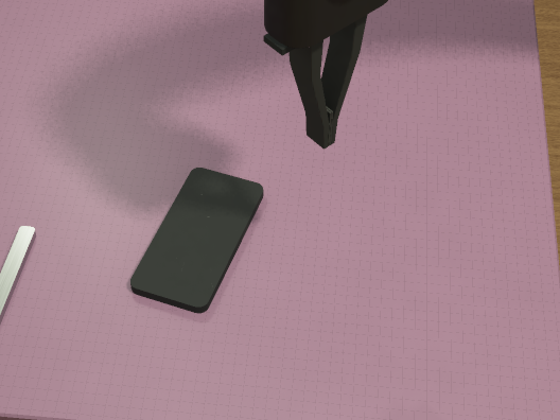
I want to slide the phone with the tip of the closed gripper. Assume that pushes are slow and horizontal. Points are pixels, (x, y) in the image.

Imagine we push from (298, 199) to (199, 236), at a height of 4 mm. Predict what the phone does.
It slides, and turns counterclockwise by about 20° (seen from above).
